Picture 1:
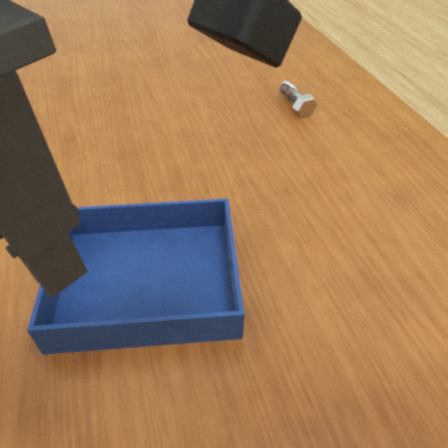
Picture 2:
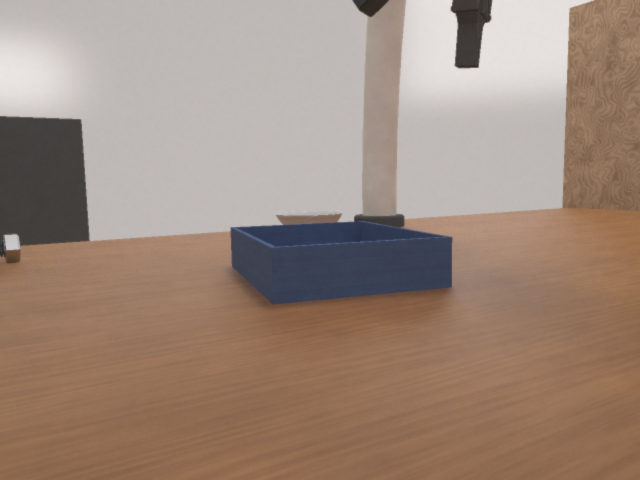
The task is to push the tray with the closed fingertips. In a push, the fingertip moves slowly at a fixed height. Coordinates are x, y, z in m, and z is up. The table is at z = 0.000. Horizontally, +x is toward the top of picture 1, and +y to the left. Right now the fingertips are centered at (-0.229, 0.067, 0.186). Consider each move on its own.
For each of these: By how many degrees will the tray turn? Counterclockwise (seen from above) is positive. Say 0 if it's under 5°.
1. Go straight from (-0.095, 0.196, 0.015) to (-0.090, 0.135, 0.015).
0
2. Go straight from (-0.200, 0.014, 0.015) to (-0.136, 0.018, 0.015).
12
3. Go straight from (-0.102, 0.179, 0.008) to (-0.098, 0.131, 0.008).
0
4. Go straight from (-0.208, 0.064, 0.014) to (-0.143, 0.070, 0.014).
0
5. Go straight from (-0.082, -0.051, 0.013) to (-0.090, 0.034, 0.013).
0
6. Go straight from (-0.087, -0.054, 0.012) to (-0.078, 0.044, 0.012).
10
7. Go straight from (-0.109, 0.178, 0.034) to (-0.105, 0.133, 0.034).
0
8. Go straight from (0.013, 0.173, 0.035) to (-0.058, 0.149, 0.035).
15
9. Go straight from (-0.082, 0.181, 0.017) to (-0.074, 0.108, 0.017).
-9
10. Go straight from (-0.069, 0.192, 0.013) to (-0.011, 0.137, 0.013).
-20
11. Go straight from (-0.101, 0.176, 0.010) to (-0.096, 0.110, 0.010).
0
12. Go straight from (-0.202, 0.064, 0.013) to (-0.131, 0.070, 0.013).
0
